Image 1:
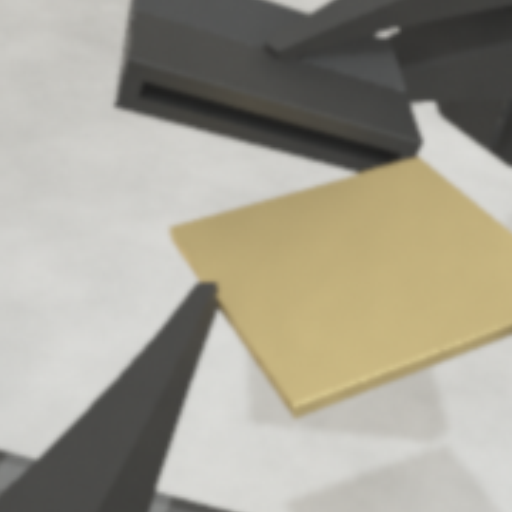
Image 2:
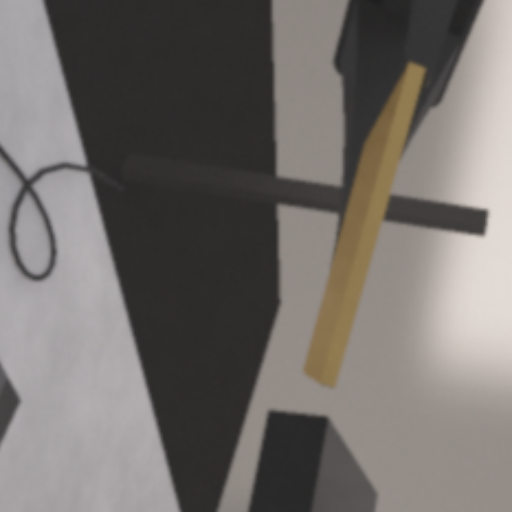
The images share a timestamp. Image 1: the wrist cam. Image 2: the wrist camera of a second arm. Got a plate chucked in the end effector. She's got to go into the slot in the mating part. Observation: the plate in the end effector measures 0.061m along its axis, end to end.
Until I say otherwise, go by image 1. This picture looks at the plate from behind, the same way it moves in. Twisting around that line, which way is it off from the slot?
Counterclockwise.
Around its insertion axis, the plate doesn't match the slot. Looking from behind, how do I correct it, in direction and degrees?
Clockwise by 22°
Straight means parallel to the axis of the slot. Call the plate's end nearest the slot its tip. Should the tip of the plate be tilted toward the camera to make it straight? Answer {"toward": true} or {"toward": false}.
{"toward": true}
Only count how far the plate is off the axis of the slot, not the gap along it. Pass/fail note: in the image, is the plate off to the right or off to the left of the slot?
Off to the right
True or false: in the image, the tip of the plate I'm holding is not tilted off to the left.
False
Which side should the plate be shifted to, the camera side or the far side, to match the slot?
The camera side, 8.0 mm.
